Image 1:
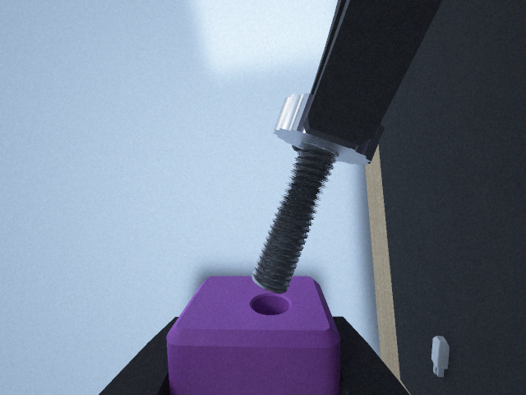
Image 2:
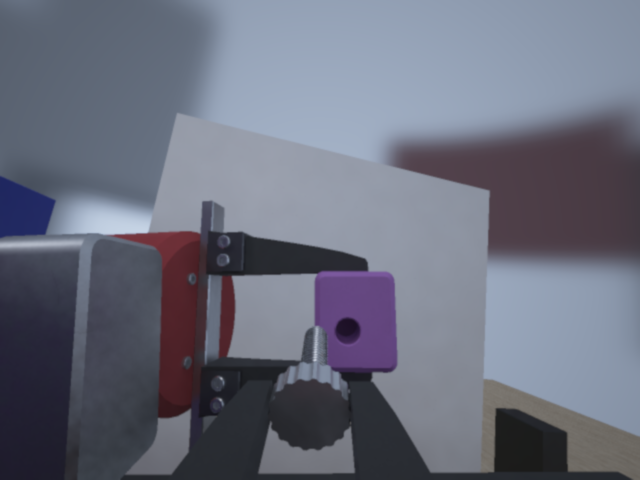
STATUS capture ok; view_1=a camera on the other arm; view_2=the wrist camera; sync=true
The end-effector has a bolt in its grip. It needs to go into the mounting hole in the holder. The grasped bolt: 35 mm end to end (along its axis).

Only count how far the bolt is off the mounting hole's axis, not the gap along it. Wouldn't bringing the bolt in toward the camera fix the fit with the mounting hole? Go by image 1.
No

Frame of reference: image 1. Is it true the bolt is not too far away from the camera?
Yes

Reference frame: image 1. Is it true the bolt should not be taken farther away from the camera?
No

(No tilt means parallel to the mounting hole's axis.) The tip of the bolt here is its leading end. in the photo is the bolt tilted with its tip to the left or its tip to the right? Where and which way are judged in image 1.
left

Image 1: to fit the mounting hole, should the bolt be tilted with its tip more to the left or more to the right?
right
